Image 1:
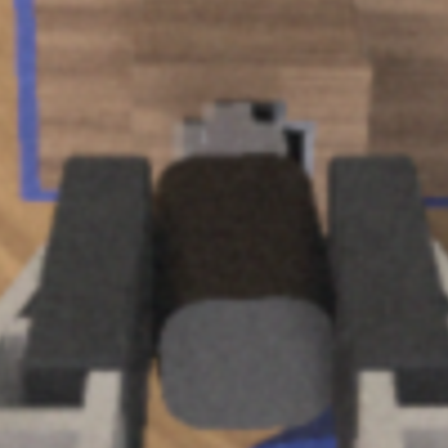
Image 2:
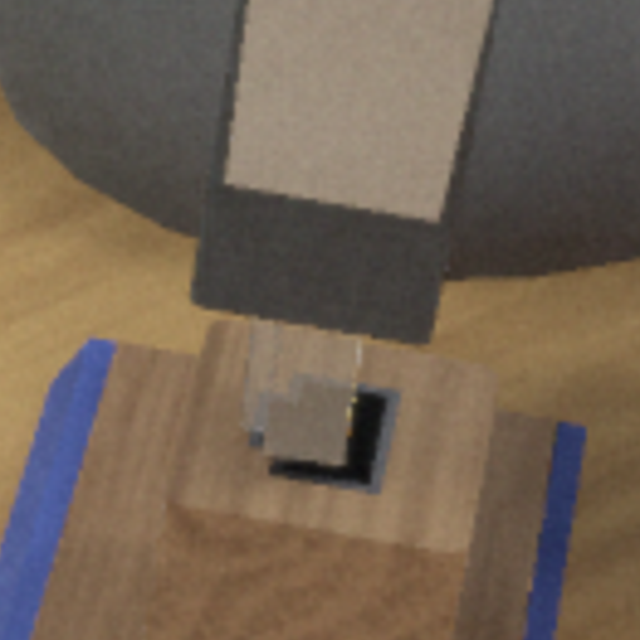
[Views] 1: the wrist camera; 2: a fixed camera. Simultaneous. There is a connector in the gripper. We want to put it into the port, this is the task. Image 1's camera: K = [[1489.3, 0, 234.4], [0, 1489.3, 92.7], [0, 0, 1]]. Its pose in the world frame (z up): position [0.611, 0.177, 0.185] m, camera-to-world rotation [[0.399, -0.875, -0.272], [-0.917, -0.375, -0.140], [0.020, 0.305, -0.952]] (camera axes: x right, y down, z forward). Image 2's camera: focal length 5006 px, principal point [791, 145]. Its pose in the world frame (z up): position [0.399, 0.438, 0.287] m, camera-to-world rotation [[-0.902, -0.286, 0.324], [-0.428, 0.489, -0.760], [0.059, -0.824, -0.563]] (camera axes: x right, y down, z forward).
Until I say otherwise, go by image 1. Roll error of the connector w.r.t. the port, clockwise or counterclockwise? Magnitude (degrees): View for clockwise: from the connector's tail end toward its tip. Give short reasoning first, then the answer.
Across its tip, its midline runs from [173, 151] to [280, 148]
Matched to the port, that would run from [173, 149] to [280, 150]
So it's rolled about 2° counterclockwise
Answer: counterclockwise, 2°
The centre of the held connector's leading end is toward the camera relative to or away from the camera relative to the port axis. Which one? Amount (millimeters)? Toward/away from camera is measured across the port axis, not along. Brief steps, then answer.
Image 1: tip at [227, 150], port at [248, 157]
Image 2: tip at [309, 420], port at [335, 432]
Let g be the gap along the axis, d the offset away from image 1's camera, and s the offset to the right in image 1
s ≈ -2.3 mm
In image 1 it looks -0.9 mm out along the axis: 0.46 g + 0.89 d + 0.01 s = -0.9
In image 2 it looks 0.6 mm out along the axis: 0.78 g + 0.02 d + 0.62 s = 0.6
Solving: g = 2.7 mm, d = -2.4 mm
Answer: toward, 2.4 mm
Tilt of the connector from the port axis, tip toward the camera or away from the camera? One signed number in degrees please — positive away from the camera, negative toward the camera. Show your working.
Tip at [227, 150]
30 mm back along its center line: [240, 292]
If it were straight, that would be at [231, 301]
The difference has a component of 8.4 px toward the camera
At about 9.51 px/mm, that's 8.4 / 9.51 = 0.9 mm
Its tail end leans asin(0.9 / 30) = 2° that way, so its tip points away from the camera
Answer: 2
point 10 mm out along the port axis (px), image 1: [250, 201]
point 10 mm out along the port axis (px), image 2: [351, 338]
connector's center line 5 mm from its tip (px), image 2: [315, 372]
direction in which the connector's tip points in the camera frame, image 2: [-0.15, 0.83, 0.54]
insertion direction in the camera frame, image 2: [-0.18, 0.81, 0.56]
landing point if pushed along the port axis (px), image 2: [305, 445]
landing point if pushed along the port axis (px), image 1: [226, 139]
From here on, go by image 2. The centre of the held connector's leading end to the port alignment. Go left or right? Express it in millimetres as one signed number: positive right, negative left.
2.3
